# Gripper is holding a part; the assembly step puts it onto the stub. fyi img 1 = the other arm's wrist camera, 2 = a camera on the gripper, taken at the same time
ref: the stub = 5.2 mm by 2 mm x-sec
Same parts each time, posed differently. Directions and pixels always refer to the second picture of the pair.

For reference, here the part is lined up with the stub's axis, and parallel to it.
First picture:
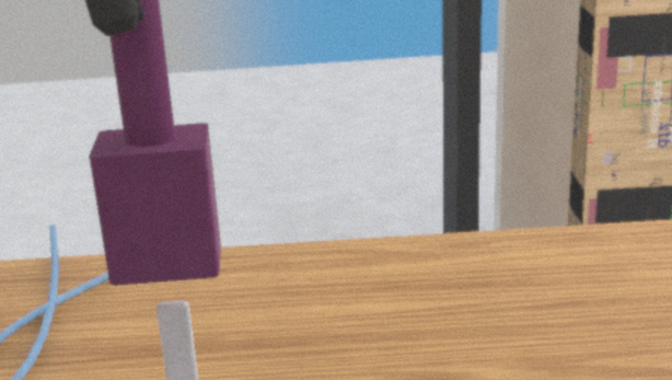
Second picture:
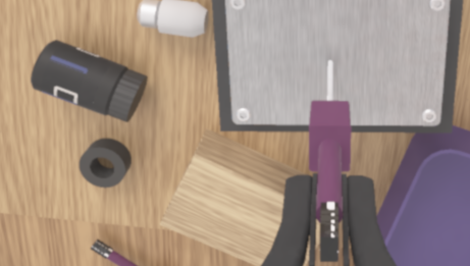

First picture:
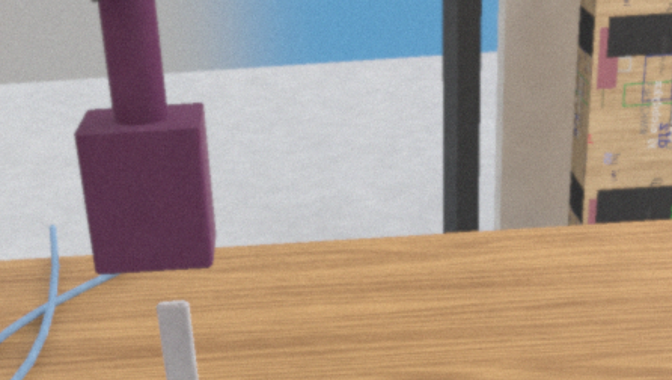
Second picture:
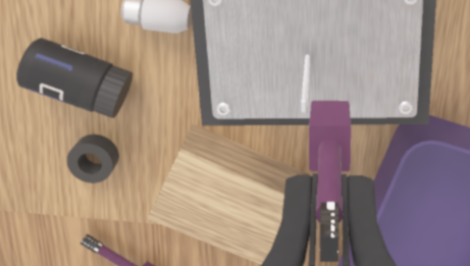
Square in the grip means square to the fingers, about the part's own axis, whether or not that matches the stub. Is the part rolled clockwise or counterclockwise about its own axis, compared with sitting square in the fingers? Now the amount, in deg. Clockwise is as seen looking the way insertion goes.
0°

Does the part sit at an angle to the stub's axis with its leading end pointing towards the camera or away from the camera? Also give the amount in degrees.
Away, 1°
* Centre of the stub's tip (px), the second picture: (304, 107)
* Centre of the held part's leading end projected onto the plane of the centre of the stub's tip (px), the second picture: (329, 107)
